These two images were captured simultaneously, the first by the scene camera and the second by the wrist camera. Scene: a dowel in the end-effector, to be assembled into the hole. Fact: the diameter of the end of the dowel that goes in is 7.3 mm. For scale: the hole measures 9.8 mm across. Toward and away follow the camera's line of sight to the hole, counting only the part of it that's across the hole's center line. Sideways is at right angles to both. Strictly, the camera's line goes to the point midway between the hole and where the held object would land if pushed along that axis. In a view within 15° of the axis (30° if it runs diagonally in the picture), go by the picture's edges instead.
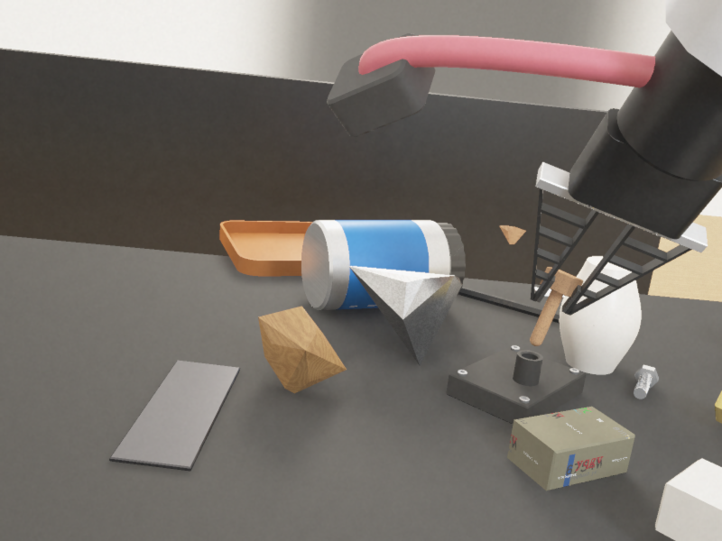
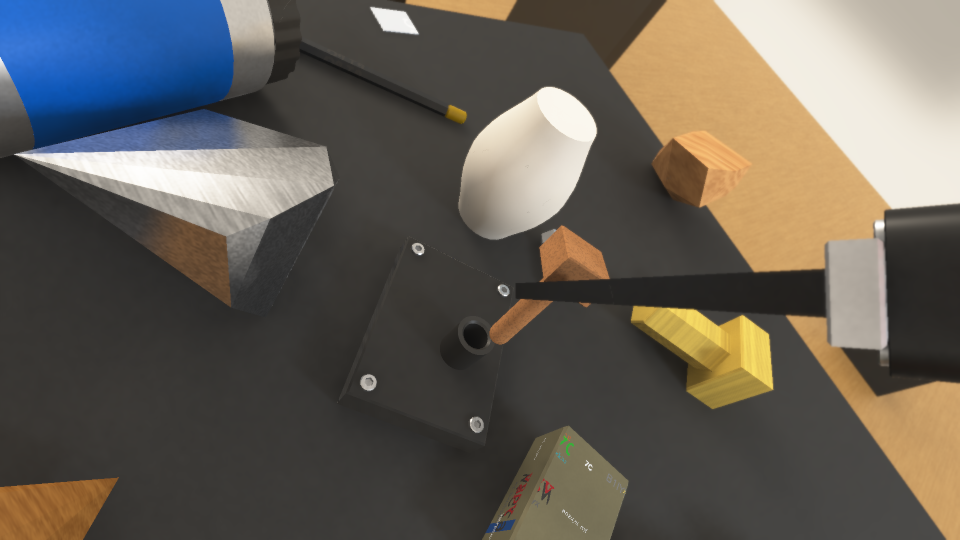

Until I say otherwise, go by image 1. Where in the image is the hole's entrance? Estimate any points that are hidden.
(530, 355)
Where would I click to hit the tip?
(533, 345)
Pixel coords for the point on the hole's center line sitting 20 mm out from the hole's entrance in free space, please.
(535, 323)
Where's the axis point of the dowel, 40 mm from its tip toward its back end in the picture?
(562, 281)
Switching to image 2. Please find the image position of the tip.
(493, 339)
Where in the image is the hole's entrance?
(476, 335)
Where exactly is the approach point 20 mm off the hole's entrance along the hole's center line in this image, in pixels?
(504, 311)
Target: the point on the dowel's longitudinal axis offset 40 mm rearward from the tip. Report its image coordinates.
(575, 264)
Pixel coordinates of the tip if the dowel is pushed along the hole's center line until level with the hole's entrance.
(482, 348)
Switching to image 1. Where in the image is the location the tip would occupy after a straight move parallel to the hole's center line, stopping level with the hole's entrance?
(531, 359)
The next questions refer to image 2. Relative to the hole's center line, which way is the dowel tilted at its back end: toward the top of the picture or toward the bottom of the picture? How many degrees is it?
up, 3 degrees
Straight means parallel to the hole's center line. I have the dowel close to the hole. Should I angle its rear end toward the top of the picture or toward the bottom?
Bottom
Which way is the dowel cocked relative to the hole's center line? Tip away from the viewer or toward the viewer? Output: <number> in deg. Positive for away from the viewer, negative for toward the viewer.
-17
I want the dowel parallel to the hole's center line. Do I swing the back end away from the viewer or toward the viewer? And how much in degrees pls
toward, 17 degrees
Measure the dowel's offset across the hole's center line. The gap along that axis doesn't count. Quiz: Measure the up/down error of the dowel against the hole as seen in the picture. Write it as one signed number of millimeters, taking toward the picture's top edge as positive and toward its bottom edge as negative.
-4.8 mm
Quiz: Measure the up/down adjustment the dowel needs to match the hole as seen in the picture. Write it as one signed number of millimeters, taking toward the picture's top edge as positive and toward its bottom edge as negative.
+4.8 mm
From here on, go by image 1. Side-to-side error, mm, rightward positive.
1.1 mm
